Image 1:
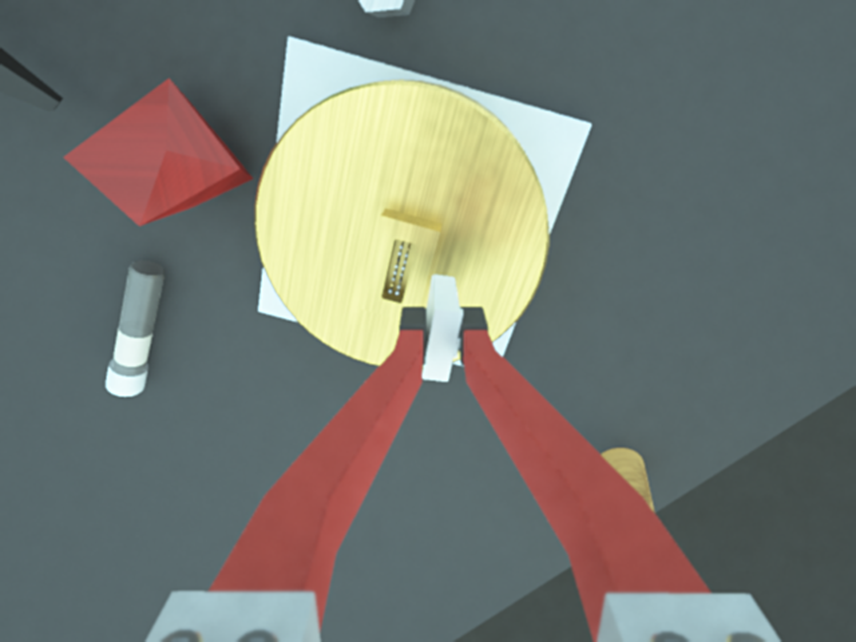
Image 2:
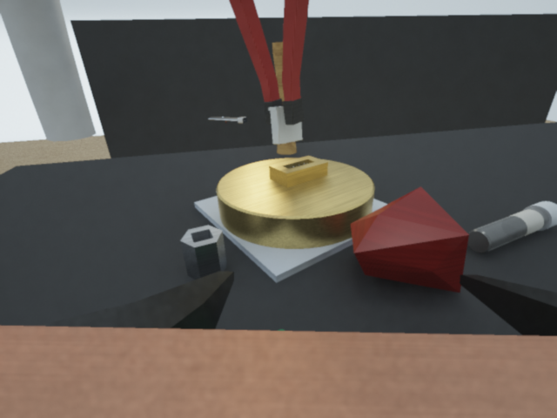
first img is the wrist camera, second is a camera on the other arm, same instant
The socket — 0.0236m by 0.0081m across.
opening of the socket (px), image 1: [398, 272]
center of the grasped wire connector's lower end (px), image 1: [437, 306]
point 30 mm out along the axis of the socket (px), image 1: [384, 308]
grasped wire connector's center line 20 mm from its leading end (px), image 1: [440, 338]
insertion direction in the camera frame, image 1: [0.09, -0.45, 0.89]
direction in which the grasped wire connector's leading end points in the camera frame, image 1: [-0.03, -0.51, 0.86]
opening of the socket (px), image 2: [298, 163]
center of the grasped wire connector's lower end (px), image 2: [287, 141]
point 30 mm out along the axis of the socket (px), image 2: [298, 120]
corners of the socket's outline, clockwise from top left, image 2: [281, 166], [307, 159], [315, 161], [288, 168]
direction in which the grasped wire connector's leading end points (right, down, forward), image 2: [0.08, 0.94, 0.34]
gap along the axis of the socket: 12 mm
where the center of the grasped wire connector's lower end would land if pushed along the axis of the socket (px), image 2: [288, 157]
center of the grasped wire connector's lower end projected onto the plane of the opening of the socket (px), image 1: [440, 291]
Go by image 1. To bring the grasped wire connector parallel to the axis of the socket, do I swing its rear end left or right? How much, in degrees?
left, 7°
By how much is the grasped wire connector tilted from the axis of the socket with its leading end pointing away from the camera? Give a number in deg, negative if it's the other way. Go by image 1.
-2
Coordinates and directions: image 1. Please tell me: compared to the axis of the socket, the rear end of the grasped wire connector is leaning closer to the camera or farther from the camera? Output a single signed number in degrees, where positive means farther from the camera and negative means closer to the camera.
2
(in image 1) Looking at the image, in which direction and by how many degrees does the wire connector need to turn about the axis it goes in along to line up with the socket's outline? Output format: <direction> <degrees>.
clockwise 5
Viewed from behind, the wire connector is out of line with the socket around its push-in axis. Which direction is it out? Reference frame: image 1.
Counterclockwise
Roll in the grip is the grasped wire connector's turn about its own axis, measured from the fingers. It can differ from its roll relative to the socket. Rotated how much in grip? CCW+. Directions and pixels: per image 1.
-9°
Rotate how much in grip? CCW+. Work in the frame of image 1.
+9°
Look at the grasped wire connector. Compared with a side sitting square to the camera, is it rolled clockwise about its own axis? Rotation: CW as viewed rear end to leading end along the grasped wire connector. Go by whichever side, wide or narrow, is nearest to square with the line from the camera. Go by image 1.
yes
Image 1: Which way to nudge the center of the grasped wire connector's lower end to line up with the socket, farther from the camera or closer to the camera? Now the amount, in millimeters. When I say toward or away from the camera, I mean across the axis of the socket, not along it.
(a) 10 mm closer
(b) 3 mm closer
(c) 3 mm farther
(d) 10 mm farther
b
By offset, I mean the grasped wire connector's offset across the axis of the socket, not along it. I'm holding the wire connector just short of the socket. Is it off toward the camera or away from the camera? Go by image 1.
It's off away from the camera.
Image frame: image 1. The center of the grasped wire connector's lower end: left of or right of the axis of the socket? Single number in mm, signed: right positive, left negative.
16
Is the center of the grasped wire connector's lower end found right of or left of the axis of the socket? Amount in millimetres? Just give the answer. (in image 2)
left, 8 mm
